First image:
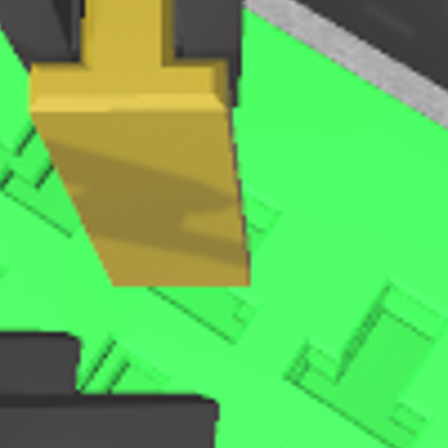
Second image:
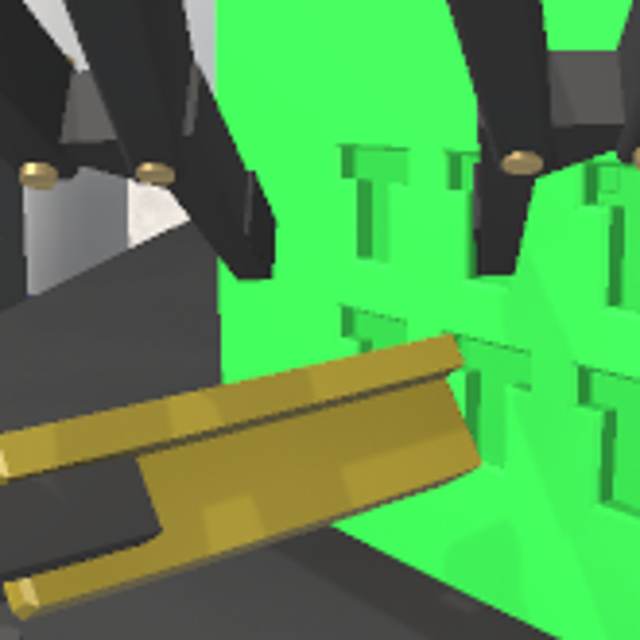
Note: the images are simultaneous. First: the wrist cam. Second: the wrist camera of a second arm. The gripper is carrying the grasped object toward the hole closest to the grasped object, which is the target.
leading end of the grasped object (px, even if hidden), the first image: (182, 223)

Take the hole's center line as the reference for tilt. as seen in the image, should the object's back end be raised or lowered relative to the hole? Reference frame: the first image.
it should be lowered.

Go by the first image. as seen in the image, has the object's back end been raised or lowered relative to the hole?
it's been raised.
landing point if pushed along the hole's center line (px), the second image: (498, 402)
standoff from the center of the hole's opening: 0.0111 m
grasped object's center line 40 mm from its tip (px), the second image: (223, 478)
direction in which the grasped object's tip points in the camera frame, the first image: [0.05, 0.34, 0.94]
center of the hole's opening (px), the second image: (482, 405)

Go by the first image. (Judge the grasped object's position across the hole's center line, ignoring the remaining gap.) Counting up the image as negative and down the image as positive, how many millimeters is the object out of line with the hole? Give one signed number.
-1.0 mm
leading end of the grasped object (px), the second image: (446, 414)
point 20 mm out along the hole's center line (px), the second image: (385, 428)
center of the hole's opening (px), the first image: (214, 247)
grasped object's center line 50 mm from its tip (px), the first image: (149, 97)
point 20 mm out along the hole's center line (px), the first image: (206, 213)
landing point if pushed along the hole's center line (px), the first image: (188, 241)

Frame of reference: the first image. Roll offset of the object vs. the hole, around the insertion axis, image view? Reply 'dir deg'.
ccw 34
